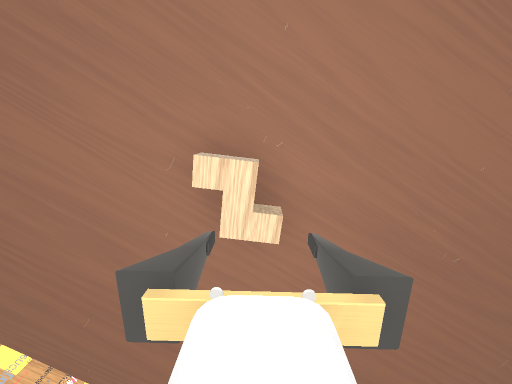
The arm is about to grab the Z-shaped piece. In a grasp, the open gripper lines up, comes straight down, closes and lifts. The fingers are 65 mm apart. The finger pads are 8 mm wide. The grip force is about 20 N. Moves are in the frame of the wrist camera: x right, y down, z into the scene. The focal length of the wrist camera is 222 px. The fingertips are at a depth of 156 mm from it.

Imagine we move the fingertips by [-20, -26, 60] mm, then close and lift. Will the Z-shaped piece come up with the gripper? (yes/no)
yes
